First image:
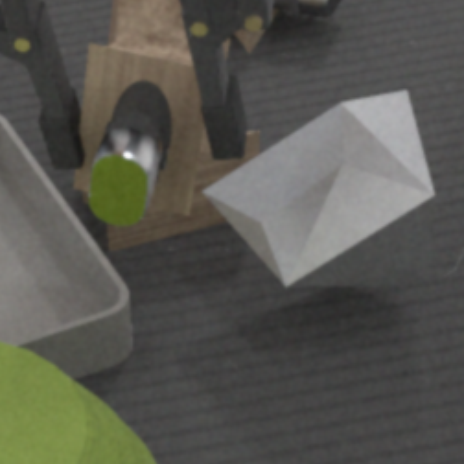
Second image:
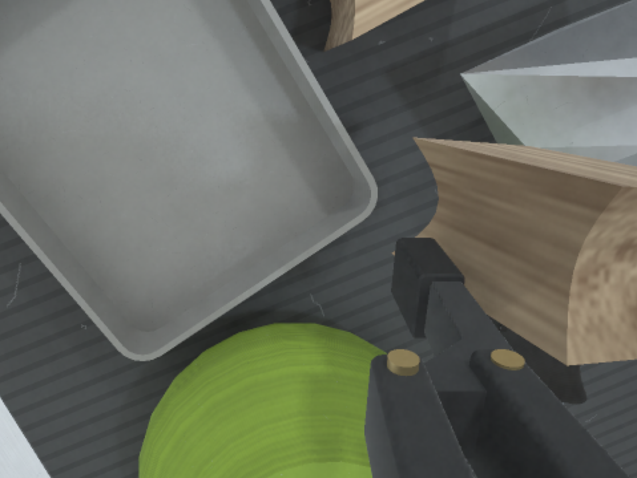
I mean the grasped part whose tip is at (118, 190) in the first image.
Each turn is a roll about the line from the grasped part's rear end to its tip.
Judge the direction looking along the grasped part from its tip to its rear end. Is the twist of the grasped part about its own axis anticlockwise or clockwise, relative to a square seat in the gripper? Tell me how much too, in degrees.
clockwise, 17°

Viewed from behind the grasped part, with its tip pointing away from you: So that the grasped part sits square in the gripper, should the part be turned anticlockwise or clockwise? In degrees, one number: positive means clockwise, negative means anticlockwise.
+17
